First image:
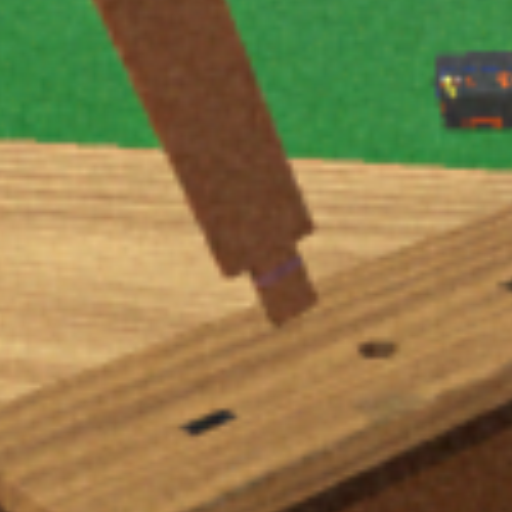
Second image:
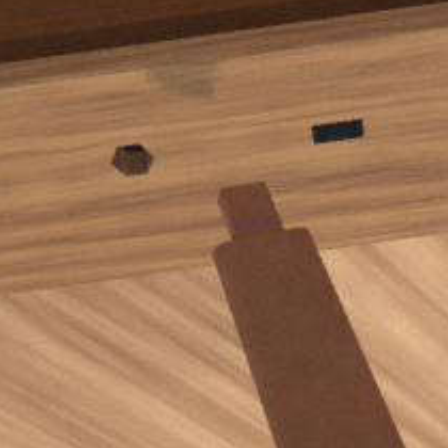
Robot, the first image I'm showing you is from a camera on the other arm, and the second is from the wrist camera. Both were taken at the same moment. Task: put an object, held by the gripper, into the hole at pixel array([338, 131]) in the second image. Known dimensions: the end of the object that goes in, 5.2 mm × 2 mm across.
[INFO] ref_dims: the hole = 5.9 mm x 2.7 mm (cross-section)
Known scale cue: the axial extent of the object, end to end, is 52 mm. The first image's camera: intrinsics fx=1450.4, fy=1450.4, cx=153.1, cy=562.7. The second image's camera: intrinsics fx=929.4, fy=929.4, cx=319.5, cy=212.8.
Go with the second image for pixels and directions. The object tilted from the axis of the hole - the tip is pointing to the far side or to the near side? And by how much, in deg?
18 degrees to the near side

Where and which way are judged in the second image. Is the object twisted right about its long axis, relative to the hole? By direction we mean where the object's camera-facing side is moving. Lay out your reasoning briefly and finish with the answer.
Across its tip, its midline runs from (217, 194) to (263, 186)
Matched to the hole, that would run from (217, 197) to (263, 182)
So it's rolled about 14° right
So: yes

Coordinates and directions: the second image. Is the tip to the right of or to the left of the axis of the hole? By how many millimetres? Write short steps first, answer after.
Tip at (240, 190), hole at (338, 131)
Gap along the axis ≈ 8.4 mm
Pushed straight in, it lands at (237, 143)
Its miss has a component of 101.3 px left
Scale that way ≈ 8.68 px/mm
Offset = 101.3 / 8.68 = 11.7 mm
So: 11.7 mm left
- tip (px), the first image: (295, 314)
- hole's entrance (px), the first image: (208, 422)
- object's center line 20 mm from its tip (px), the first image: (218, 134)
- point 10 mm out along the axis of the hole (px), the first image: (204, 334)
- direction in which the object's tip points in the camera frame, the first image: [0.42, 0.80, 0.42]
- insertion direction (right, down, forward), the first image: [0.07, 0.82, 0.57]
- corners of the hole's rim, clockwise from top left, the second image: (311, 125), (362, 118), (364, 137), (313, 144)
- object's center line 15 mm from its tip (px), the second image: (286, 307)
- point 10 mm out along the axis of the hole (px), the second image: (349, 186)
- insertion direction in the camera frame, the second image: [-0.11, -0.66, 0.75]
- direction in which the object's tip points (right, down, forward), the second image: [-0.35, -0.80, 0.49]
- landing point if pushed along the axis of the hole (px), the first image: (296, 386)

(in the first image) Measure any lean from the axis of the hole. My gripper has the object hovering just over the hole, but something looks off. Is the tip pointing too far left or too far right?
Too far right.

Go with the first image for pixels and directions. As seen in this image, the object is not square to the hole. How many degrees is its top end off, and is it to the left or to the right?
21 degrees, to the left
